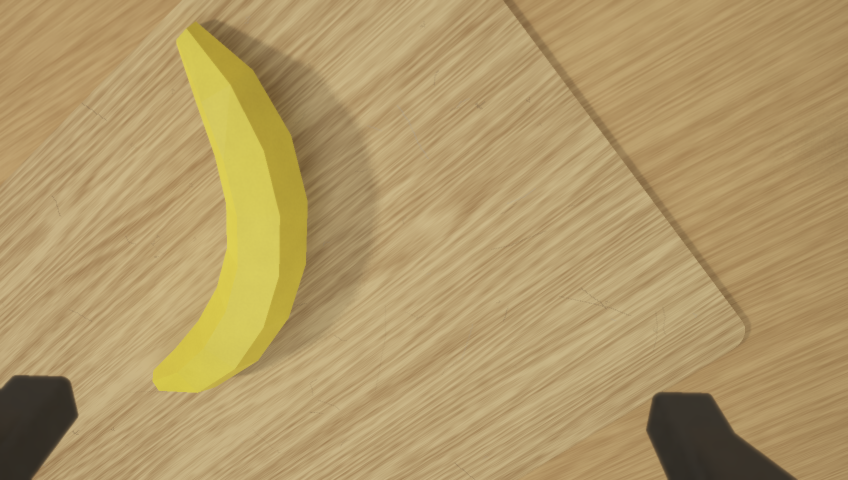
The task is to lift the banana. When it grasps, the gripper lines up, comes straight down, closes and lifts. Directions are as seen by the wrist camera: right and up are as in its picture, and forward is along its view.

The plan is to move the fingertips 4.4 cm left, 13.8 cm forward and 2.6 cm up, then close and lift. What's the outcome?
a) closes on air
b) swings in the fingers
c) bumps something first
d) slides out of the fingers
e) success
e
